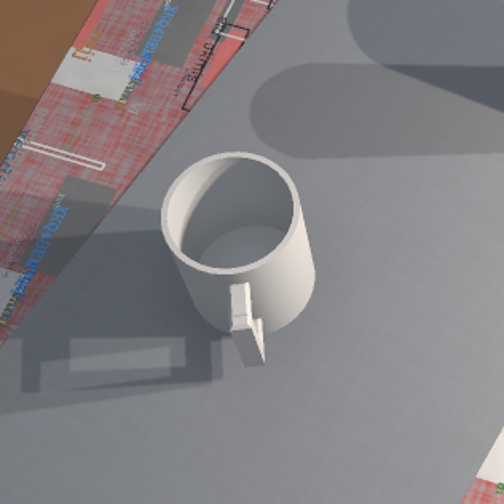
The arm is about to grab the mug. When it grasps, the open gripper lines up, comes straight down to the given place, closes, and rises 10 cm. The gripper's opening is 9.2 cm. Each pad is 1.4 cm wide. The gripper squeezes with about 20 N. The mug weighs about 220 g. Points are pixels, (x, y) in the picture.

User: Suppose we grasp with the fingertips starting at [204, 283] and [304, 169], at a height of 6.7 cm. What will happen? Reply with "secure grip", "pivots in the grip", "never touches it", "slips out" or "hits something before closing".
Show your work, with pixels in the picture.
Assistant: Way in: a finger hits the mug at [204, 271].
Answer: hits something before closing
